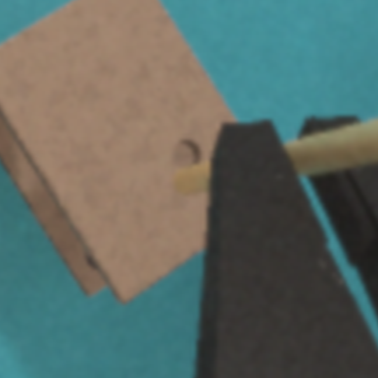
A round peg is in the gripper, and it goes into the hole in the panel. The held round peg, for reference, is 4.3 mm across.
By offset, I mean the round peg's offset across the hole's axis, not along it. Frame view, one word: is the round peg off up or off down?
down
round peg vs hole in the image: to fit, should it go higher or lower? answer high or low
high
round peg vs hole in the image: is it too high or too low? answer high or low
low
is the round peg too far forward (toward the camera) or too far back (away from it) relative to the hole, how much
too far forward, 6 mm
